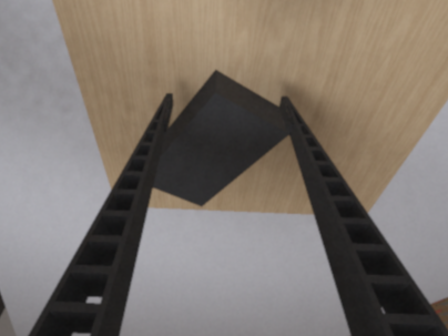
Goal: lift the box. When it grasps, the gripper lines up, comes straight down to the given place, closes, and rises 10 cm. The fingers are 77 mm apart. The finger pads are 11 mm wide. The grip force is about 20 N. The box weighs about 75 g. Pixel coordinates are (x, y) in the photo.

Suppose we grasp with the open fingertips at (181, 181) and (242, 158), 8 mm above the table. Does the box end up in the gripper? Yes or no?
No
